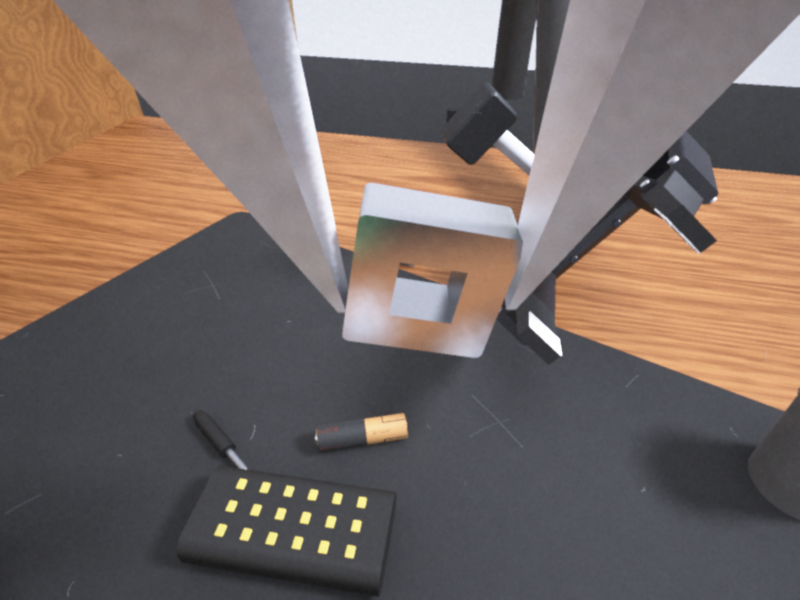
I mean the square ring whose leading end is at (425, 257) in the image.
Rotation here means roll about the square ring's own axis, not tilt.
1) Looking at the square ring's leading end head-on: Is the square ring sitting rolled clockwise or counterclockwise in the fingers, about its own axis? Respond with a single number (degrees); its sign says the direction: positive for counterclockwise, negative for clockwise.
12
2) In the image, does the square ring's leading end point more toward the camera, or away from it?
Away
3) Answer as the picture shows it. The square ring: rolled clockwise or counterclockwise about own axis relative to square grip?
Clockwise
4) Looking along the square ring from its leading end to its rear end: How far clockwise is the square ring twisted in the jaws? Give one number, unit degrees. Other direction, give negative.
-12
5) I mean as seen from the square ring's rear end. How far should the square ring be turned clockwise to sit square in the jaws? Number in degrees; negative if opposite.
-12
